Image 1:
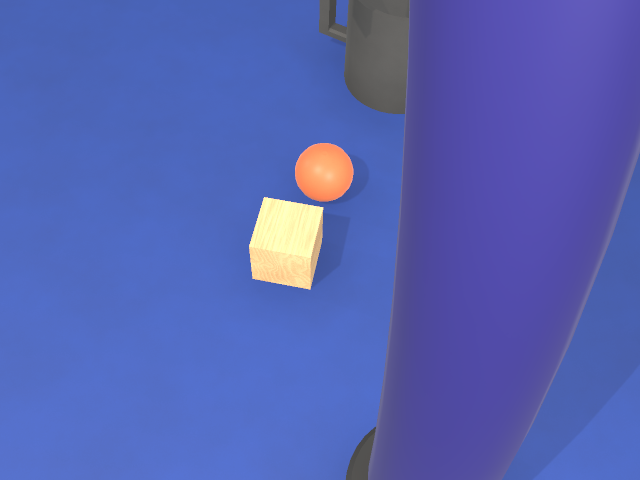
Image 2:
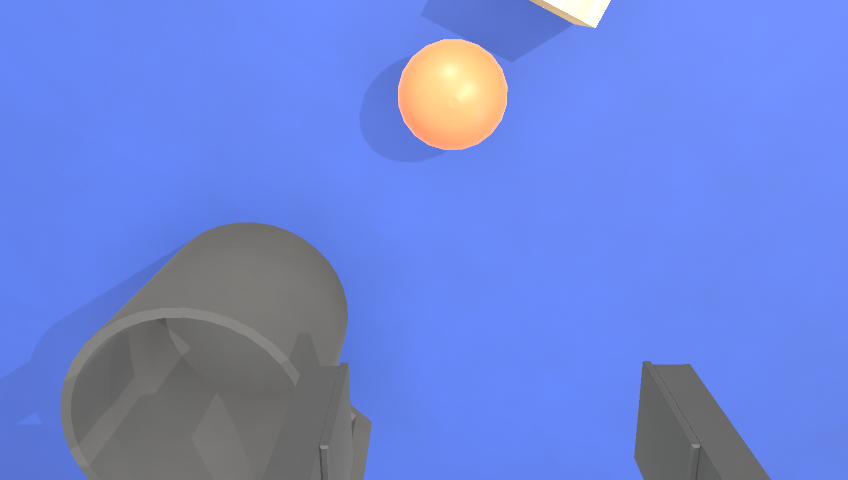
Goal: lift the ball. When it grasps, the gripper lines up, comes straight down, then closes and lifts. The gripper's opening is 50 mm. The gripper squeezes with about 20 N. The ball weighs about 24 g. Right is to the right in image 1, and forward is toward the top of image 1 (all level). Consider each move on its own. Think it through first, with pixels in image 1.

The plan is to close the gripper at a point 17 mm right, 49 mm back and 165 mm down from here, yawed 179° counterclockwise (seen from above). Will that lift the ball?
Open fingertips: (297, 188) and (366, 176)
Their height above the table: 33 mm
Way in: clear.
The fingers overlap it by 7 mm from their tips.
They meet a corner or a slope.
That's too steep for friction to hold.
Answer: No

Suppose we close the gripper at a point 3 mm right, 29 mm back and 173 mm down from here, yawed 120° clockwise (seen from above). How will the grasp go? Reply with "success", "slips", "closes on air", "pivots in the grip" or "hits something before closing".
Open fingertips: (303, 194) and (321, 142)
Their height above the table: 24 mm
Way in: clear.
The fingers overlap it by 18 mm from their tips.
Width at the pads: 41 mm
Once gripped, the pads press on it about 10° from head-on.
Weight: about 24 g
Center of mass: (324, 172), 8 mm horizontally from the middle of where it's gripped
The pads can hold that.
Answer: success
